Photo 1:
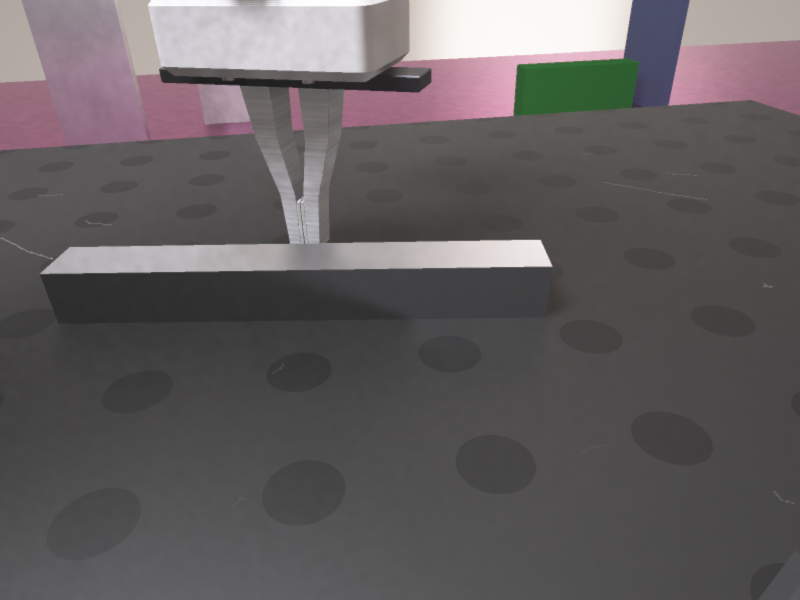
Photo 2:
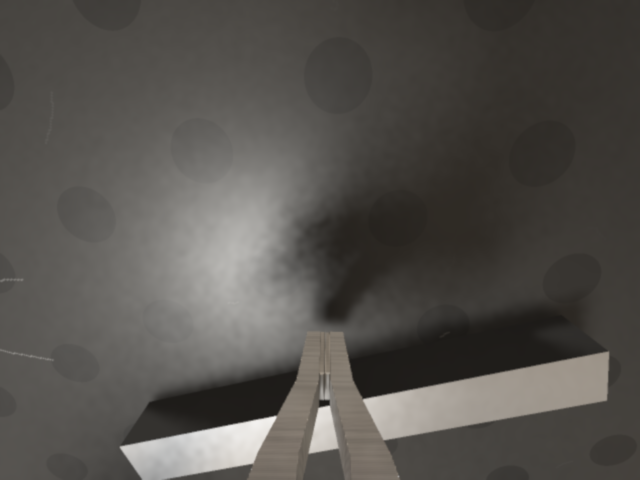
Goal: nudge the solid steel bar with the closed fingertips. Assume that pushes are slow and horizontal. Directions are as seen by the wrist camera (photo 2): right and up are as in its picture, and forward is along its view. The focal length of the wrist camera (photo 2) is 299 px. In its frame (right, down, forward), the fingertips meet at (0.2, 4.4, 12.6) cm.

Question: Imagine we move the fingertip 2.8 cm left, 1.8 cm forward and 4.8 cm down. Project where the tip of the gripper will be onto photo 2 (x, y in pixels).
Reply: (265, 431)

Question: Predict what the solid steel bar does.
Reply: It slides, and turns counterclockwise by about 15° (seen from above).
